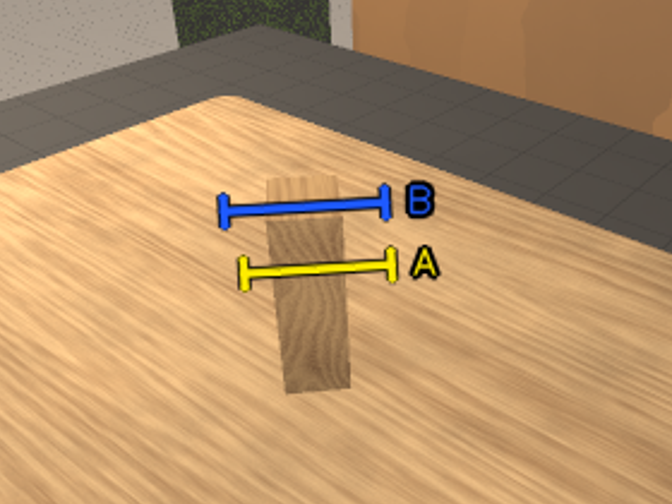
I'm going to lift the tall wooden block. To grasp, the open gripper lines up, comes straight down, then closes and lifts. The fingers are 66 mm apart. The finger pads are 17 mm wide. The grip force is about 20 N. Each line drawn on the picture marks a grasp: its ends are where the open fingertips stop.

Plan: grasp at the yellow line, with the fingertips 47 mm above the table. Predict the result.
It's held firmly, and lifts cleanly.
